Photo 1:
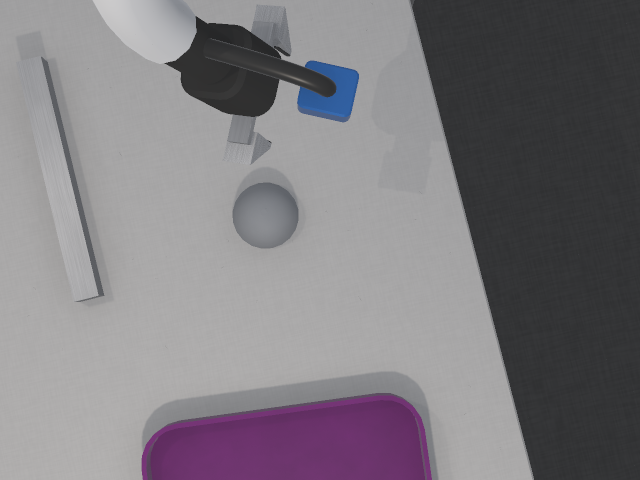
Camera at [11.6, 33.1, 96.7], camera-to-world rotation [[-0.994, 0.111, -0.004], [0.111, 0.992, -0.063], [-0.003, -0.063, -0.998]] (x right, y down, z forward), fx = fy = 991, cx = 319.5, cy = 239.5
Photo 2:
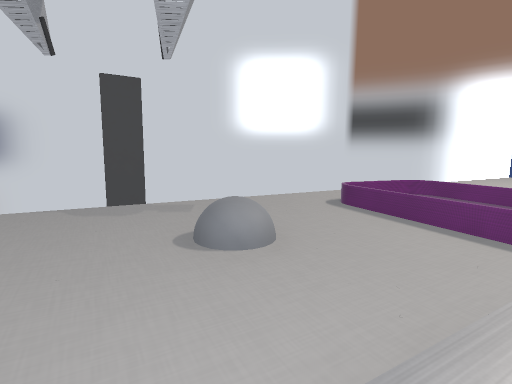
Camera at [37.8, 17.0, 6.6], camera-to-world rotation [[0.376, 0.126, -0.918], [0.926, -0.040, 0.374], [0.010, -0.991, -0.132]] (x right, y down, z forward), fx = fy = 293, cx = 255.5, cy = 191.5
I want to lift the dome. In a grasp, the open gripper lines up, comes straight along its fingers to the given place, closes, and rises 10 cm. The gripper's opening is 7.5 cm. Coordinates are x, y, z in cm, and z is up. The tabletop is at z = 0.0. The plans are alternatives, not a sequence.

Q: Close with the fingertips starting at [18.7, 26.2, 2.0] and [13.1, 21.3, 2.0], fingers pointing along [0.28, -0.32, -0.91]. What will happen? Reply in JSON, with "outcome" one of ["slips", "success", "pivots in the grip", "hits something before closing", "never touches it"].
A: {"outcome": "slips"}

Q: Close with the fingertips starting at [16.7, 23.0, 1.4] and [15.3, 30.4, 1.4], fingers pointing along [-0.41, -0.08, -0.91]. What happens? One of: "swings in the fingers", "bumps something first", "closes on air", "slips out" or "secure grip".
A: bumps something first
